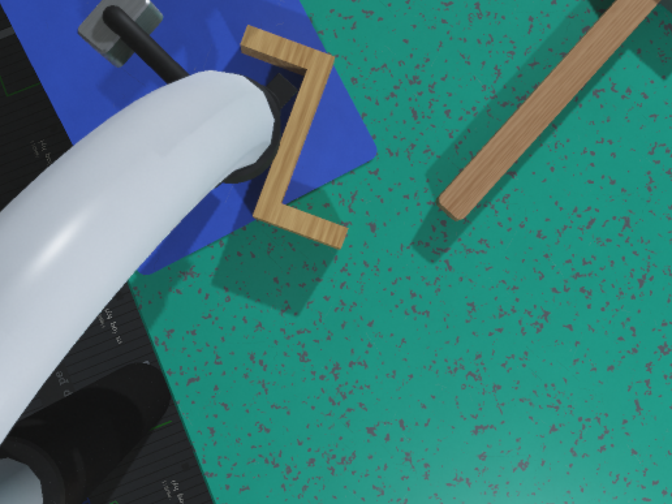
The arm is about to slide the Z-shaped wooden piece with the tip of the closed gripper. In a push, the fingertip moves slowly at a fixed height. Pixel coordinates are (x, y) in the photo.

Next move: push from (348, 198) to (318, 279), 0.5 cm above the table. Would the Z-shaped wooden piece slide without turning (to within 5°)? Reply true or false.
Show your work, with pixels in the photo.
In the photo, it goes mostly down.
The center of mass is at (293, 138).
The push's line passes right of the center of mass.
Pushing down, right of the center of mass, turns it clockwise.
Answer: false
